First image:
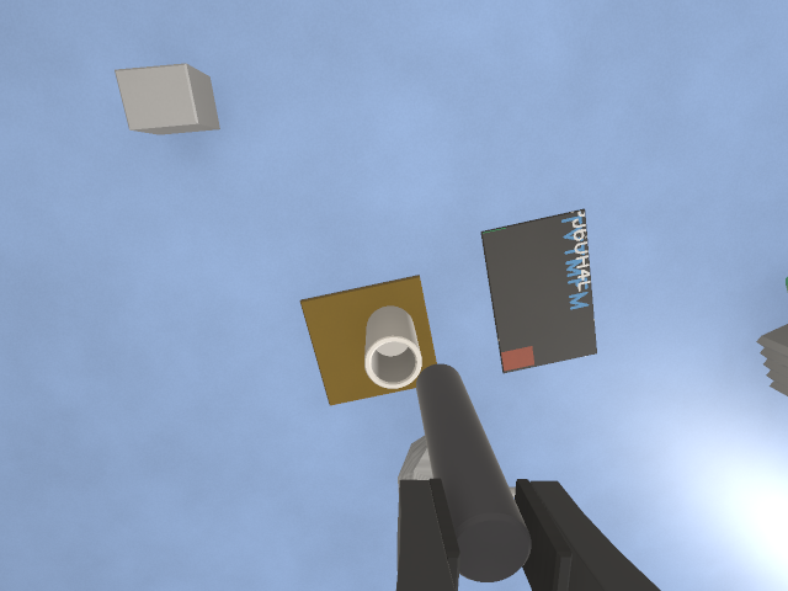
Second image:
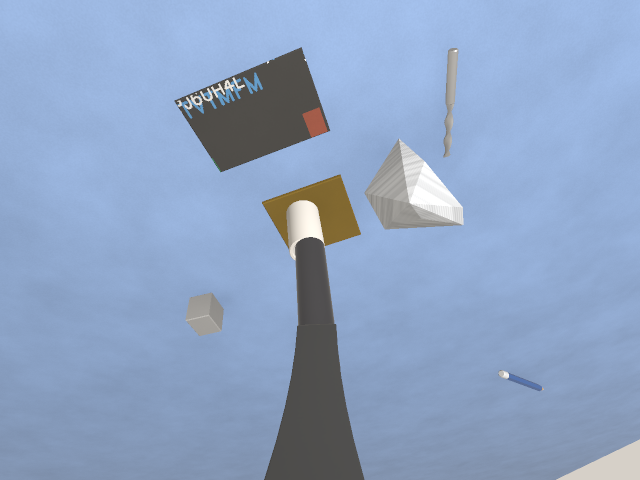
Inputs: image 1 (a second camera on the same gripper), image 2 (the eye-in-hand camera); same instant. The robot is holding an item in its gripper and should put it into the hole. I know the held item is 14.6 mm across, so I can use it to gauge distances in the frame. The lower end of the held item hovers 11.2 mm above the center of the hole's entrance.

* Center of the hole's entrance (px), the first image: (393, 363)
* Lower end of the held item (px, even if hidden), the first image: (438, 384)
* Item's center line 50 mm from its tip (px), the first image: (472, 494)
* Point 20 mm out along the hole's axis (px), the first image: (395, 392)
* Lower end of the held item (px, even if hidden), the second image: (309, 246)
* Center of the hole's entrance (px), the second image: (307, 251)
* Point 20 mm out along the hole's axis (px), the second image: (311, 279)
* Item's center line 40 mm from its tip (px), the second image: (315, 315)
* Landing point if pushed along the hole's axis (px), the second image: (307, 231)
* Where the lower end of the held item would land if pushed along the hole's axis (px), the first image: (434, 368)

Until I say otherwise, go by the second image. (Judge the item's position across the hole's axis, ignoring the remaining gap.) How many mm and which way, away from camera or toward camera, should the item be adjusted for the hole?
14 mm away from the camera.

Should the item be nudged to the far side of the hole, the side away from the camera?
Yes

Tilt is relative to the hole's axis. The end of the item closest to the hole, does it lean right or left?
It leans right.

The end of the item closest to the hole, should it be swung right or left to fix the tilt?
It should be swung left.

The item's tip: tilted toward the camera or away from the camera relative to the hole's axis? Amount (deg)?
0°

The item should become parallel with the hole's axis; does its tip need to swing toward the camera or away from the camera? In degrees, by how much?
0°
